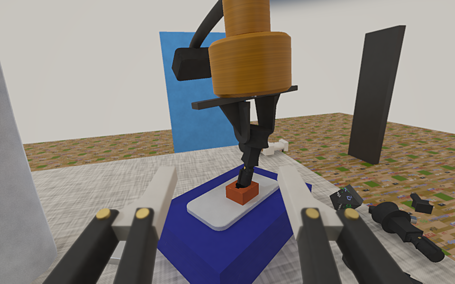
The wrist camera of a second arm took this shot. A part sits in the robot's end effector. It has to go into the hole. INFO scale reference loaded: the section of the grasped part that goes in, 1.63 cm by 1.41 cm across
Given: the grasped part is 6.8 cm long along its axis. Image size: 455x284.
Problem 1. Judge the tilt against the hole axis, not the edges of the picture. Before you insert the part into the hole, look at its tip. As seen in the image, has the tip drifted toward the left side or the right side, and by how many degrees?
The left side, 13 degrees
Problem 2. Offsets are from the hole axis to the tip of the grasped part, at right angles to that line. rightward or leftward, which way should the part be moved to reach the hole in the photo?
leftward
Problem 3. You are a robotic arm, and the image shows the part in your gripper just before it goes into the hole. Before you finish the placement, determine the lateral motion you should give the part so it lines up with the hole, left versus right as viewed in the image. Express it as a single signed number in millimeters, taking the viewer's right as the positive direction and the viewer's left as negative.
-3 mm
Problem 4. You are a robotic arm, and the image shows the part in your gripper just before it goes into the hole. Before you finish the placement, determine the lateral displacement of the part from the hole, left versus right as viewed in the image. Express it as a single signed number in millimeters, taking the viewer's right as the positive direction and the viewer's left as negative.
+3 mm
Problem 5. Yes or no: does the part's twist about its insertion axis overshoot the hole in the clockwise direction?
Yes
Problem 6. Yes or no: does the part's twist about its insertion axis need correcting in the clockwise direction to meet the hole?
No
